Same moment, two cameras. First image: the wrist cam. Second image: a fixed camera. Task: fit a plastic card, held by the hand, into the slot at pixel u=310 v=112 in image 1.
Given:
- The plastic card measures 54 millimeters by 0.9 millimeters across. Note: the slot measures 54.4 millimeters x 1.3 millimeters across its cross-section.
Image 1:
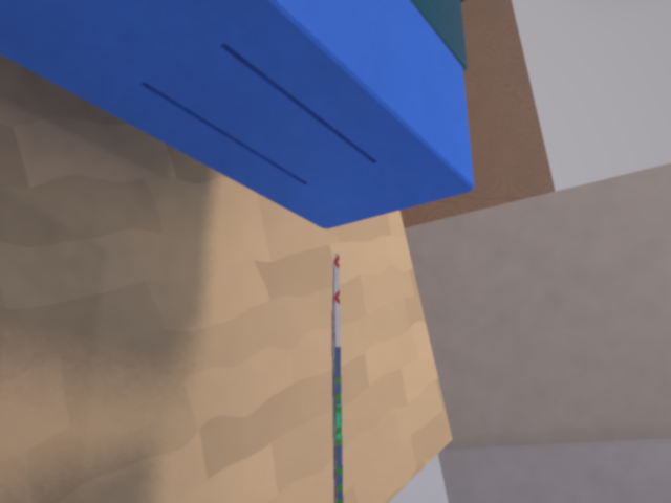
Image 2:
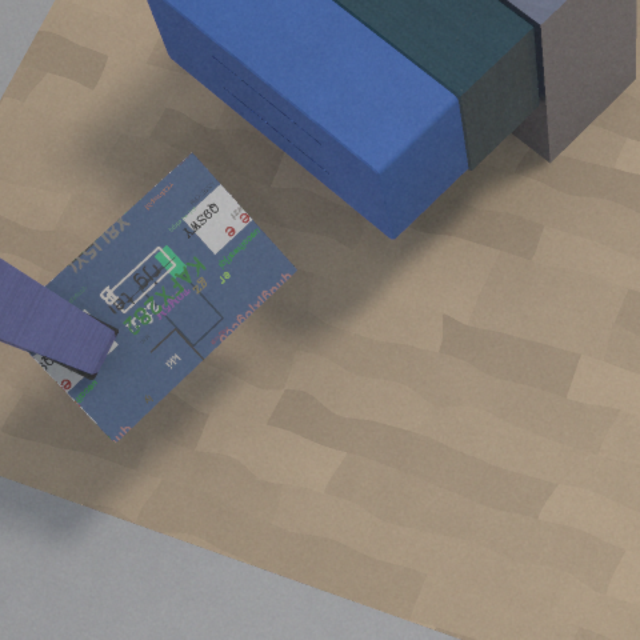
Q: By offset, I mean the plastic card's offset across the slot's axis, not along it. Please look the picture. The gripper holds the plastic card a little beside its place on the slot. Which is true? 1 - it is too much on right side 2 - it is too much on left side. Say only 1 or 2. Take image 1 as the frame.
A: 1

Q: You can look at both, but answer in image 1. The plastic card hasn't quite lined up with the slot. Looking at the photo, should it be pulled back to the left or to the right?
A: It should be pulled back to the left.

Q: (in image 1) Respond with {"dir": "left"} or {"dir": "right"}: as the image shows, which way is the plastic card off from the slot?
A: {"dir": "right"}

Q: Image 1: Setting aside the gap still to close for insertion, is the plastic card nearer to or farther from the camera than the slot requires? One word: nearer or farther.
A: farther

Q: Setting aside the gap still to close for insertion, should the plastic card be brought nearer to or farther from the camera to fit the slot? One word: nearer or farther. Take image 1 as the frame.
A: nearer
